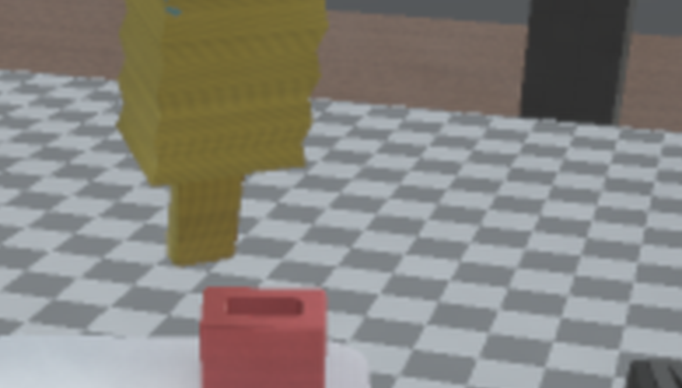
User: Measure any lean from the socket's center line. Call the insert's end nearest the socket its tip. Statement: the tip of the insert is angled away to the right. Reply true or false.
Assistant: false
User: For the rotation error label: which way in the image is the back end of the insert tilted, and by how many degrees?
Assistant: Right, 5.5°
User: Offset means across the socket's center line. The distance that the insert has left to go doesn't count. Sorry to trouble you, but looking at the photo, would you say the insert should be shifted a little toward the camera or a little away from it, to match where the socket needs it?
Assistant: toward
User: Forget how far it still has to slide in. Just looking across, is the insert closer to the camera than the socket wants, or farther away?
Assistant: farther away
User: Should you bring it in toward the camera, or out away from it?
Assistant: In toward the camera
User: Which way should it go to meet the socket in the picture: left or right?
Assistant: Right
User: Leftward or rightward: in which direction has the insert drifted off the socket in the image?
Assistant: Leftward
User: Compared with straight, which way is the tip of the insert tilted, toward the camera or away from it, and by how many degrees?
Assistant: Away from the camera, 10.4°
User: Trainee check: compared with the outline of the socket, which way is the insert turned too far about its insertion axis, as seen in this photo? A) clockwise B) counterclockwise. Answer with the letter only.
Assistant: B
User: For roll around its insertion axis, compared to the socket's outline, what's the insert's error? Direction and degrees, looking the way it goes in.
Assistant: Counterclockwise 24.1°
